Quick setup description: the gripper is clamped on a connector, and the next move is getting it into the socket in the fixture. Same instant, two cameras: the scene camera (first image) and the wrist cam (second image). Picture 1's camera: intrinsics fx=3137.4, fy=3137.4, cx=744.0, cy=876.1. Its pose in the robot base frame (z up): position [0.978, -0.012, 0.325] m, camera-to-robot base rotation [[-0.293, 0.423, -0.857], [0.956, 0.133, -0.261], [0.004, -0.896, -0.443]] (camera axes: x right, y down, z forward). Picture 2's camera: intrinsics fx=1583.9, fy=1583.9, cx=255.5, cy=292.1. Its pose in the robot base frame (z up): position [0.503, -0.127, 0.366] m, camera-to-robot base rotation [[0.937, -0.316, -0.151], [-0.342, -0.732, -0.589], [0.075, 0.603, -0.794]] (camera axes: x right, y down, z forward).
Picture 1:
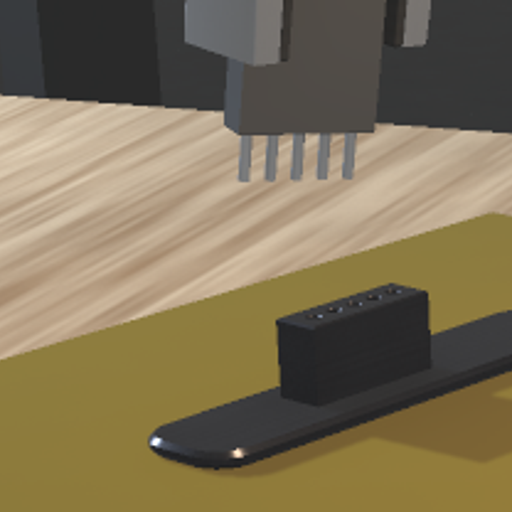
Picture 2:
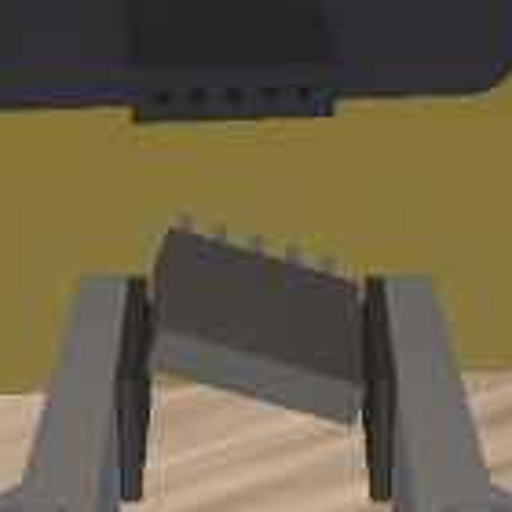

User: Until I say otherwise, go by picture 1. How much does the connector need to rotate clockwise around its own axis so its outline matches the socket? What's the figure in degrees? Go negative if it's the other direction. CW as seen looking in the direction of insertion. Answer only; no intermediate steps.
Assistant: -19

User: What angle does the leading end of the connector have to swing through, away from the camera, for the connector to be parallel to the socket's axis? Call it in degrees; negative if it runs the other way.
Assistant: -2

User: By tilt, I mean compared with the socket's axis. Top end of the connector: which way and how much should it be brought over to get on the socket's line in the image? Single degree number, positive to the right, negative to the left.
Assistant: -8°

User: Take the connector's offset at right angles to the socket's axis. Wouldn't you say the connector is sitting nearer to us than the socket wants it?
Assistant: No

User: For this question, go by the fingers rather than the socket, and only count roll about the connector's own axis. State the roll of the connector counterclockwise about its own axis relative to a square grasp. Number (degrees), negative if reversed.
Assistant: -19

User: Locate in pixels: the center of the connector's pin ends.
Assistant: [295, 179]

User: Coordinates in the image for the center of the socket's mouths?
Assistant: [353, 304]

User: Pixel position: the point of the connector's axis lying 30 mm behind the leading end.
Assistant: [308, 8]

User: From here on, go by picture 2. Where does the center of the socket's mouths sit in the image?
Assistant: [234, 94]

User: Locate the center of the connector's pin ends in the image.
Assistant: [257, 240]

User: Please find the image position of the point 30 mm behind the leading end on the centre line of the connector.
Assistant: [257, 360]

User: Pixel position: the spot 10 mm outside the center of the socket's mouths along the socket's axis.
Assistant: [238, 130]

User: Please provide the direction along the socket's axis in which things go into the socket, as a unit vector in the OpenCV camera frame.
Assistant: [-0.08, -0.60, 0.79]

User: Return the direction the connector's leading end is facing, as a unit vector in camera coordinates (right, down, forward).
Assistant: [0.00, -0.51, 0.86]

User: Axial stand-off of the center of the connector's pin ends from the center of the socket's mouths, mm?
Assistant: 21 mm

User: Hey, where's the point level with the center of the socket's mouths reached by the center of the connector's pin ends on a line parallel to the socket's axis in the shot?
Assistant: [246, 157]

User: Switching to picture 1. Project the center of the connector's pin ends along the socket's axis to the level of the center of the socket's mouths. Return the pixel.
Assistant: [302, 296]

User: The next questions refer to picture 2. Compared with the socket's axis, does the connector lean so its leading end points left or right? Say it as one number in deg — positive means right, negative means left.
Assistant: 4

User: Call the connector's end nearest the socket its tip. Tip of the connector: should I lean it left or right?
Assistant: Left.
